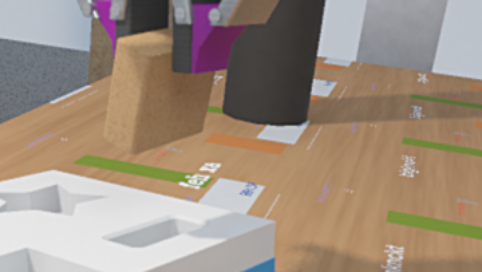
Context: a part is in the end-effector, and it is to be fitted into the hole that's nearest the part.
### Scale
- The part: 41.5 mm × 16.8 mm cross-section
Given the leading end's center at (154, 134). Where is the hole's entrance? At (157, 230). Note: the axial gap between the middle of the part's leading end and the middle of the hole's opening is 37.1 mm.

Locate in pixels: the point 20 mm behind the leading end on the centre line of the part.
(163, 86)
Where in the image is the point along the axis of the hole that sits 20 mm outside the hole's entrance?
(157, 181)
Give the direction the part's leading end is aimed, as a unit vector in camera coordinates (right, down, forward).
[-0.17, 0.80, 0.58]
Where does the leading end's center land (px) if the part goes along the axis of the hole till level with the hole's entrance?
(153, 225)
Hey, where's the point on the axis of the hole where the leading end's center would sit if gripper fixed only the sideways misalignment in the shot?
(158, 137)
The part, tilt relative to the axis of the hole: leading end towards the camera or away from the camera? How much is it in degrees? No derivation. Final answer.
16° away
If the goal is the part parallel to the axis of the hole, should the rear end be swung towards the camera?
no
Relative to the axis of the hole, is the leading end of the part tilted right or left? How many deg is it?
9° left
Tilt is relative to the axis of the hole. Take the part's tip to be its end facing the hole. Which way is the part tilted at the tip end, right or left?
Left
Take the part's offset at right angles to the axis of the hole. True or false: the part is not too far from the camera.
False
